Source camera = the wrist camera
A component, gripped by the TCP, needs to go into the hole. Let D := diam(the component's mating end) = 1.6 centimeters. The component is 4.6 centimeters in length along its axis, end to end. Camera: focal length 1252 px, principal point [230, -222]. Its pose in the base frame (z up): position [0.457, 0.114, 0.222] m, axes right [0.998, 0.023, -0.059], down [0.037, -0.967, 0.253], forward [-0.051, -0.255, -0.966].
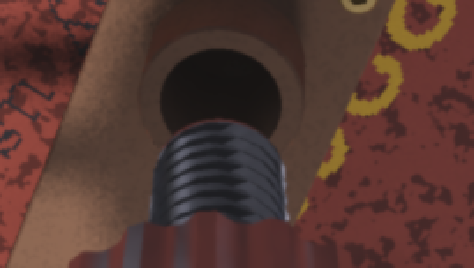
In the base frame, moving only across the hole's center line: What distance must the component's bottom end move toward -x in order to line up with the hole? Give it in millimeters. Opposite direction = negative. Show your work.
Move to the right ≈ -0.9 mm, along [1.00, -0.09, 0.00]
Move further from the camera ≈ 0.9 mm, along [-0.09, -1.00, 0.00]
x: -0.9 × 1.0 + 0.9 × -0.09 = -1.0 mm
Answer: +1.0
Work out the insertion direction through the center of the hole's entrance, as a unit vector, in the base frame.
[0.00, 0.00, -1.00]
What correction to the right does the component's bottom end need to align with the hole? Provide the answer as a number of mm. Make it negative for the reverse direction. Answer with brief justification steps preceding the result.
Leading end at [218, 172], hole at [220, 104]
Gap along the axis ≈ 17.7 mm
Pushed straight in, it lands at [227, 99]
Its miss has a component of 6.4 px to the right
Scale that way ≈ 7.46 px/mm
Offset = 6.4 / 7.46 = 0.9 mm
Answer: -0.9
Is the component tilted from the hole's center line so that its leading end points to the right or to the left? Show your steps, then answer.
Leading end at [218, 172]
10 mm back along its center line: [218, 226]
If it were straight, that would be at [212, 221]
The difference has a component of 5.8 px to the right
At about 8.87 px/mm, that's 5.8 / 8.87 = 0.7 mm
Its back end leans asin(0.7 / 10) = 4° that way, so its leading end points to the left
Answer: Left
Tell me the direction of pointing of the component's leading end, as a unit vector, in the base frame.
[-0.06, 0.06, -1.00]
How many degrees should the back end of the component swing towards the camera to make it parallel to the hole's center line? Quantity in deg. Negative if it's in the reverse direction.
+3
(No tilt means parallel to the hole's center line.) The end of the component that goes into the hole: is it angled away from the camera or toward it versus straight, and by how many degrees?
Toward the camera, 3°
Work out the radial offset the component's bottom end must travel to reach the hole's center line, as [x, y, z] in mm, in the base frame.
[-0.9, -0.8, 0.0]
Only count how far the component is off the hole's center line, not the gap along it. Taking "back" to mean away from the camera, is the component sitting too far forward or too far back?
too far forward
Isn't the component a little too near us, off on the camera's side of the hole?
Yes
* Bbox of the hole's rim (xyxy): [160, 48, 281, 158]
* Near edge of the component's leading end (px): [225, 120]
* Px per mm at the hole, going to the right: 7.4
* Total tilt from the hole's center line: 5°
